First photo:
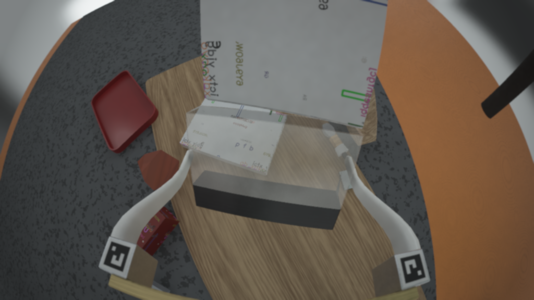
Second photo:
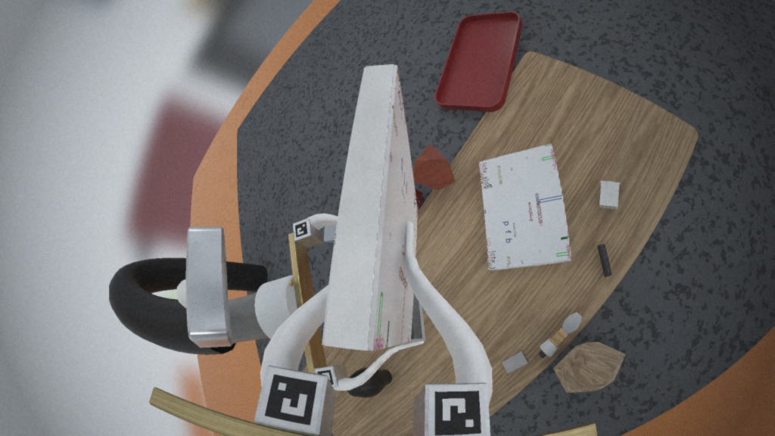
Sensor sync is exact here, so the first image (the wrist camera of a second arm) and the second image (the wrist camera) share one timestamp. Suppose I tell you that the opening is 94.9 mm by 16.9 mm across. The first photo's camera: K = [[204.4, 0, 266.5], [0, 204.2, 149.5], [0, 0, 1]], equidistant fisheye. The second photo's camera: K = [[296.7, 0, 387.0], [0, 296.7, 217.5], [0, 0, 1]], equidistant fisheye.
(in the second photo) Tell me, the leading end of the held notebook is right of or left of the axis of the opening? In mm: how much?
right, 1.4 mm

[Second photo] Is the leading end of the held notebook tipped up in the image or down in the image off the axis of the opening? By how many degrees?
0 degrees

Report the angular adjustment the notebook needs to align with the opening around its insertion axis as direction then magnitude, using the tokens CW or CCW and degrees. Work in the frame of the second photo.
CCW 9

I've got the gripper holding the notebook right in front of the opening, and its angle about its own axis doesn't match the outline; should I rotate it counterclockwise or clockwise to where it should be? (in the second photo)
Rotate it 9° counterclockwise.

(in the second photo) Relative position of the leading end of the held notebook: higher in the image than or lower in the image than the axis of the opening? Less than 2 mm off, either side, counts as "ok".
lower

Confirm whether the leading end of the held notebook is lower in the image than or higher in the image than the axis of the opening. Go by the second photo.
lower

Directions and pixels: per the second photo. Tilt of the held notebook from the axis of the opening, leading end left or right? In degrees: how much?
right, 10 degrees

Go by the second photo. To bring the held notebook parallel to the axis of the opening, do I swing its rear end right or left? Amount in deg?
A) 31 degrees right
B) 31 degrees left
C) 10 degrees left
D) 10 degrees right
D
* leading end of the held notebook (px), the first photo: [280, 107]
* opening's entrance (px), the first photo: [273, 117]
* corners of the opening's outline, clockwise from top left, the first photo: [189, 112], [202, 106], [353, 124], [360, 134]
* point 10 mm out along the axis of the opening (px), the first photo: [274, 99]
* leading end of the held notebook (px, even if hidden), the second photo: [405, 273]
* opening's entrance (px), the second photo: [403, 270]
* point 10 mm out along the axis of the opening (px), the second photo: [404, 266]
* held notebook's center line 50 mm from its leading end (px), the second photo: [397, 252]
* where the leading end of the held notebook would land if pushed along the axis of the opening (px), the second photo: [405, 274]
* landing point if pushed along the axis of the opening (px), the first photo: [279, 117]

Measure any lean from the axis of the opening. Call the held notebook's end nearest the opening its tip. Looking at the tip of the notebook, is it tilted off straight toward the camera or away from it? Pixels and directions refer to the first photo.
Away

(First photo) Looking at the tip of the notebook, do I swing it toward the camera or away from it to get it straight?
Toward
